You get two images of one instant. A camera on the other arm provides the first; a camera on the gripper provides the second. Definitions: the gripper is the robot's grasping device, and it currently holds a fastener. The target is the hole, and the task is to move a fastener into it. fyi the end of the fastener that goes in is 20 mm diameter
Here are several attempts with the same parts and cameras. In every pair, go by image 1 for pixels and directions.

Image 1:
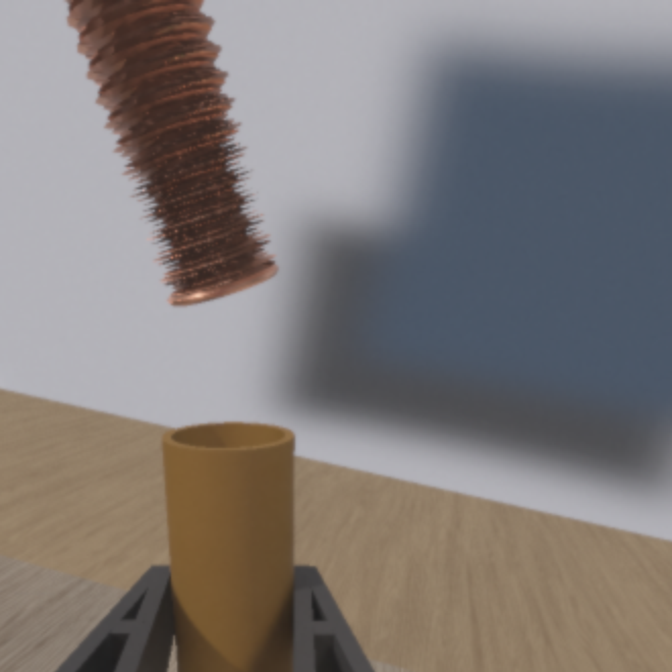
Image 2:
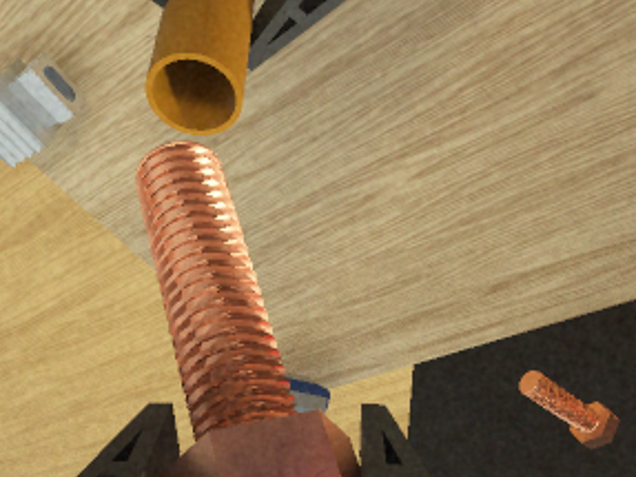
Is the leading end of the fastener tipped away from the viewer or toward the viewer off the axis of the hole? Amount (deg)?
away, 8 degrees
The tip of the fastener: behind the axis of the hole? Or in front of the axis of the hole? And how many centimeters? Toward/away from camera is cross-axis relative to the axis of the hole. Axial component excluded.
behind, 0.18 cm
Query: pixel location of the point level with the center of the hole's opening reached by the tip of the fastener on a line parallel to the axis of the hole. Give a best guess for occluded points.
[229, 432]

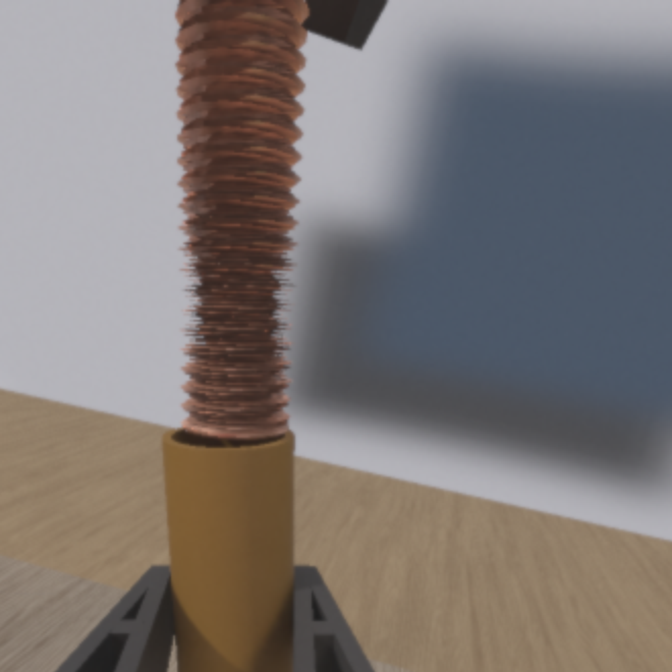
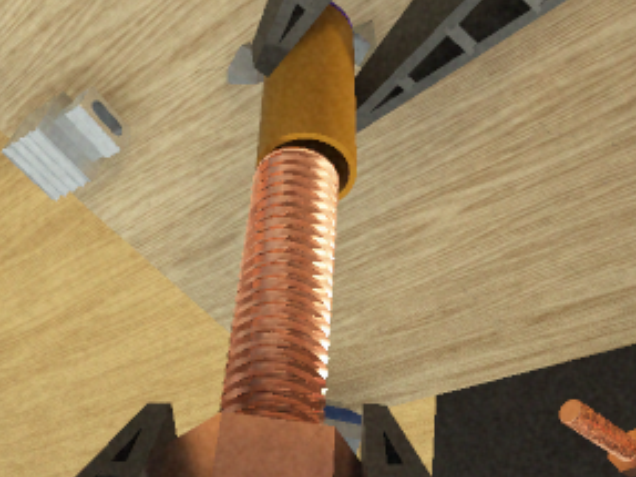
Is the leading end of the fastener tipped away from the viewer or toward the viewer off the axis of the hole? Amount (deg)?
toward, 1 degree
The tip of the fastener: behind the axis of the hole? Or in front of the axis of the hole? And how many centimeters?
behind, 0.20 cm
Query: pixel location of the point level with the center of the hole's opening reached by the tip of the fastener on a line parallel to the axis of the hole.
[235, 432]

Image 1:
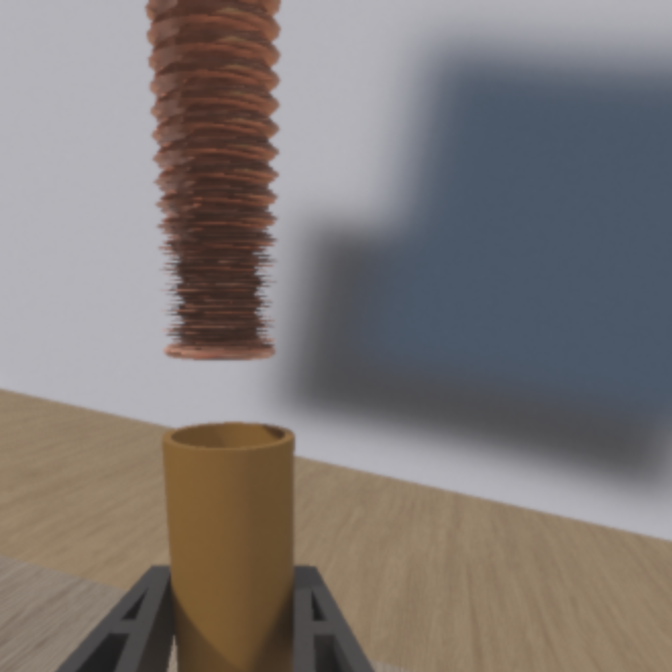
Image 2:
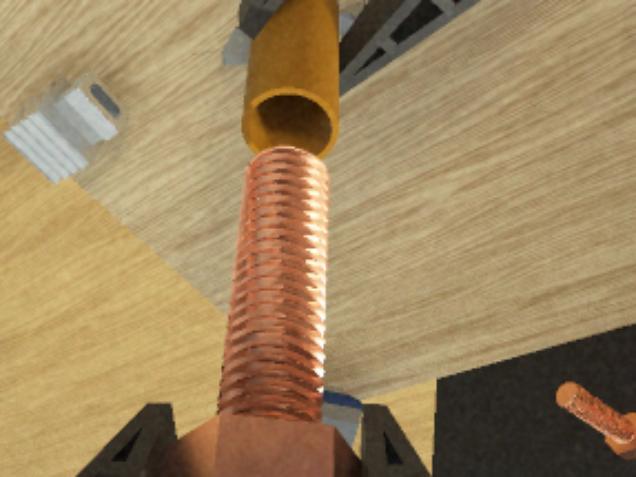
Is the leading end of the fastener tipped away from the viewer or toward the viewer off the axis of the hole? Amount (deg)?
0 degrees
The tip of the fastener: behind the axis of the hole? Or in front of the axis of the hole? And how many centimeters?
behind, 0.19 cm
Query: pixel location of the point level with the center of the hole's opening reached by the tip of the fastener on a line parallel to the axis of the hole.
[223, 432]

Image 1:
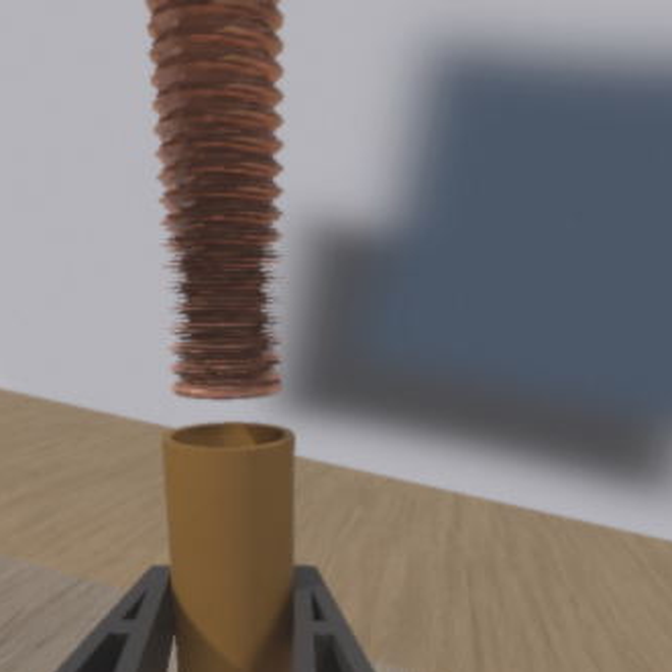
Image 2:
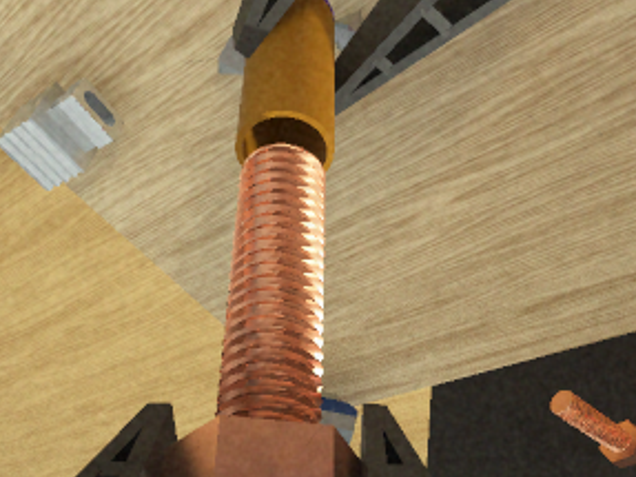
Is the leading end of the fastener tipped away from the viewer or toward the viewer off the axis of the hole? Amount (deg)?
0 degrees
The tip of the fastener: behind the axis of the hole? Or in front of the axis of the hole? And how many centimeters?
0.00 cm
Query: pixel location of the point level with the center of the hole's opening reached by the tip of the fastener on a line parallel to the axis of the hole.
[228, 434]

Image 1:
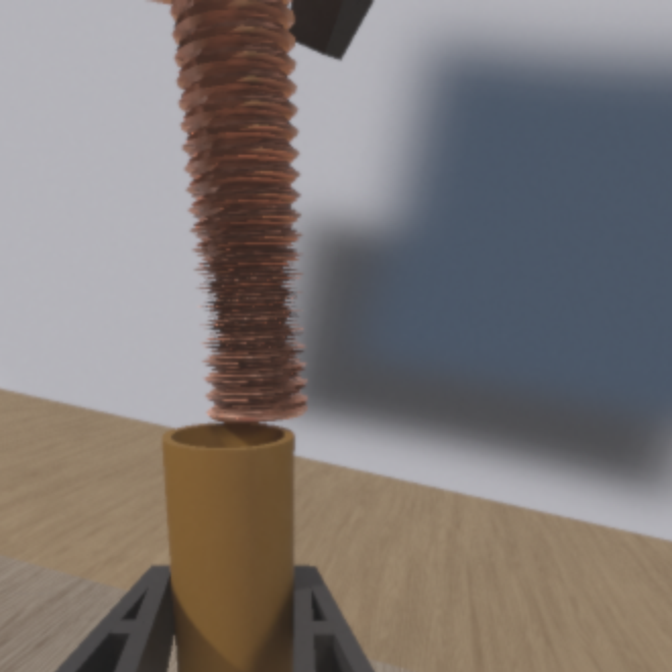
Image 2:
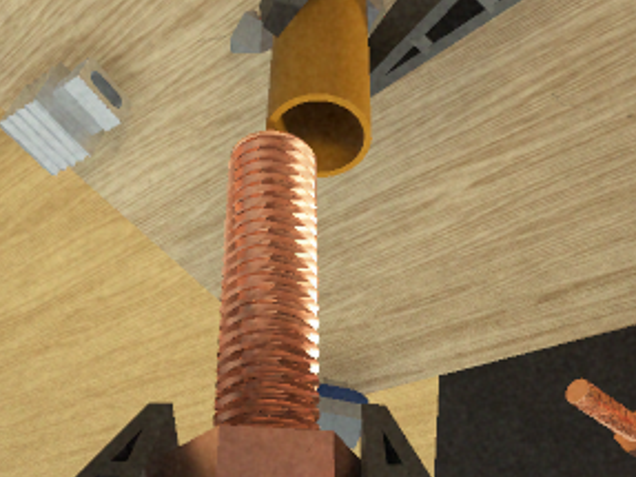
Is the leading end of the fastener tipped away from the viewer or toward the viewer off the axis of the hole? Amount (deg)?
toward, 1 degree
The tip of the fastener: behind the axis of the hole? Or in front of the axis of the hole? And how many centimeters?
behind, 1.00 cm
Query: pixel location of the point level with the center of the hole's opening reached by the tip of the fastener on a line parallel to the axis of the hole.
[258, 423]

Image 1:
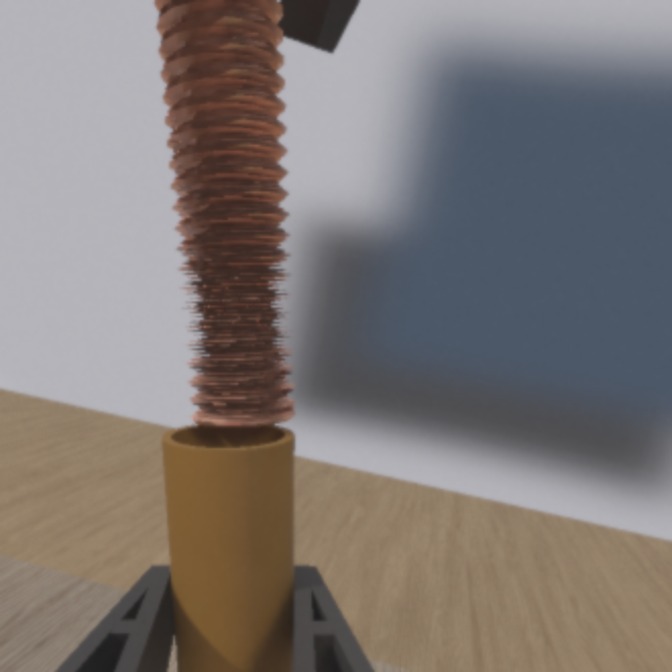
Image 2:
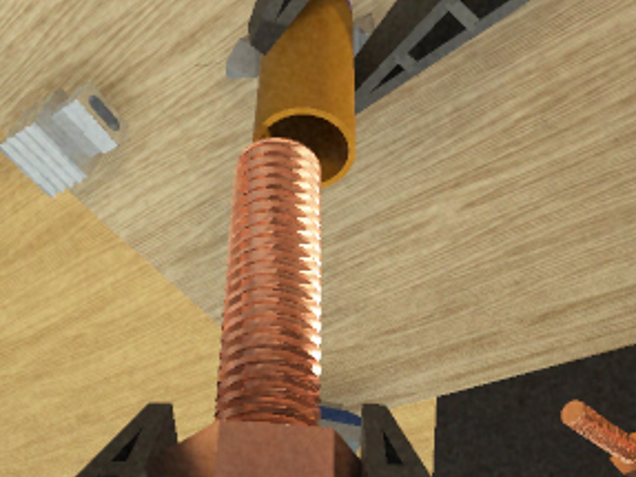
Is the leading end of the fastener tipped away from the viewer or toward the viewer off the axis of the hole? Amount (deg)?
toward, 2 degrees
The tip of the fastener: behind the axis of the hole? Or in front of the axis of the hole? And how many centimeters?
behind, 0.62 cm
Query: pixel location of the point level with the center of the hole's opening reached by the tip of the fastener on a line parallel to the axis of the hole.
[244, 427]
